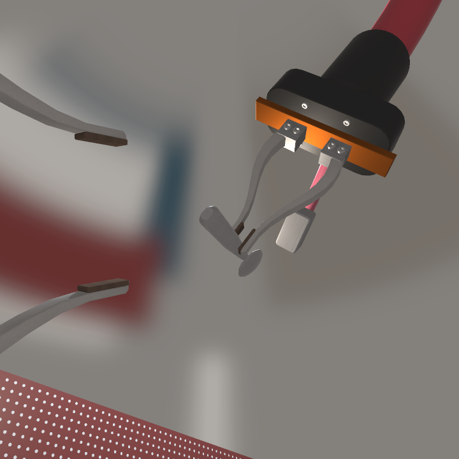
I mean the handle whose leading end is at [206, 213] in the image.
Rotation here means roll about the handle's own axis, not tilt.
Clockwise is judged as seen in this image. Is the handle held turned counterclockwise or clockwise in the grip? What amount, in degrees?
Clockwise, 9.8 degrees
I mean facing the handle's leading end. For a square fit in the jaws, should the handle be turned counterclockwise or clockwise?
Counterclockwise
